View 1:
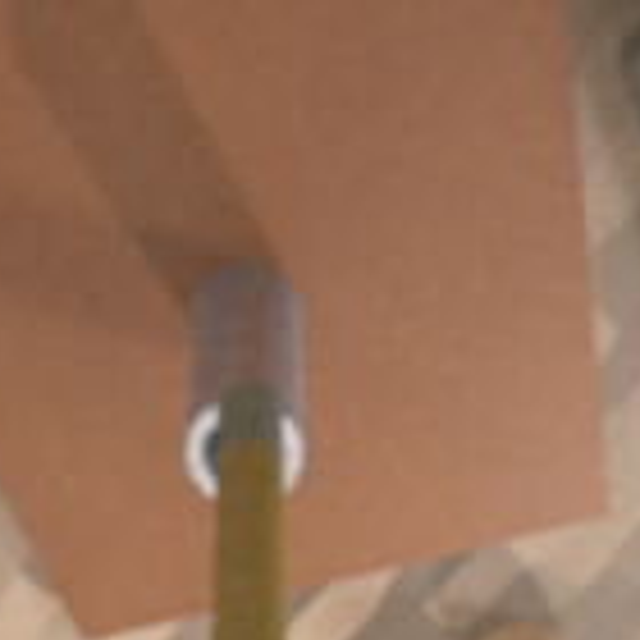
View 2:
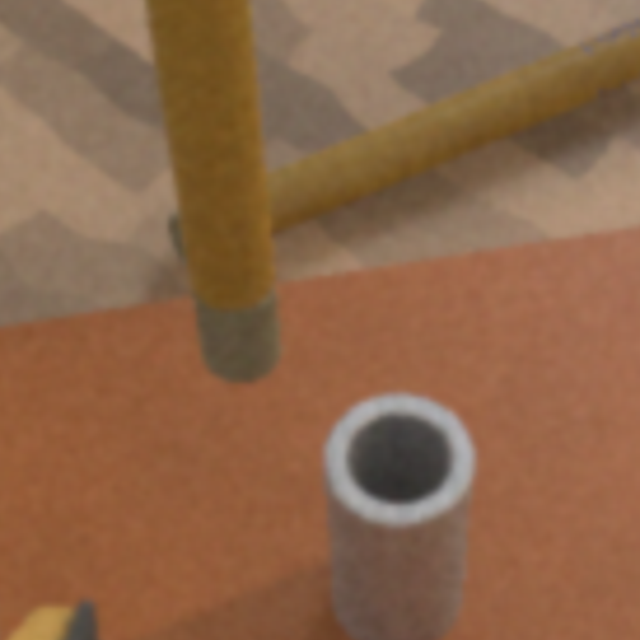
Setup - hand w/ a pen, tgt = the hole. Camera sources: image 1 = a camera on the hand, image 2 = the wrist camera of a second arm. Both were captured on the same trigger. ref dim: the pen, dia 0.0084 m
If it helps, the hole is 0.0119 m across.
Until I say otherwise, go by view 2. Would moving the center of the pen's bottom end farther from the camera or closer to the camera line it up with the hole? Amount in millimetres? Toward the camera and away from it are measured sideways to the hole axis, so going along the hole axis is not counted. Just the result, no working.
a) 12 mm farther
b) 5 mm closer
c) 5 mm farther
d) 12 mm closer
b
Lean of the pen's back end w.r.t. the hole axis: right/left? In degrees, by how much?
0.2° right
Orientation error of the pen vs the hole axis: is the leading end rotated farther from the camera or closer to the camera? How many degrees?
1.0° closer
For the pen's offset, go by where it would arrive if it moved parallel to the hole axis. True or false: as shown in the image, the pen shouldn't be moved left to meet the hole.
True
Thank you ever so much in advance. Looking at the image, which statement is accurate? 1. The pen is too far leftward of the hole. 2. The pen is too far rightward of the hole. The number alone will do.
1
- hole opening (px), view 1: [243, 457]
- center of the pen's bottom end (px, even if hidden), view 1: [250, 407]
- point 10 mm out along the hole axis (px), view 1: [241, 502]
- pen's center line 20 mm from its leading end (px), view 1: [249, 510]
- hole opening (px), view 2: [399, 456]
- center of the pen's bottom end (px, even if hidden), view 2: [242, 355]
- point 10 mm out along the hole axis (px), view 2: [399, 407]
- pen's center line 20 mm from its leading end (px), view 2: [226, 230]
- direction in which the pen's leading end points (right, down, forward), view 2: [-0.01, 0.41, 0.91]
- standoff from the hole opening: 15 mm
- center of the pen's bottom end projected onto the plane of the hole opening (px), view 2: [252, 430]
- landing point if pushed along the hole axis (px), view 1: [252, 339]
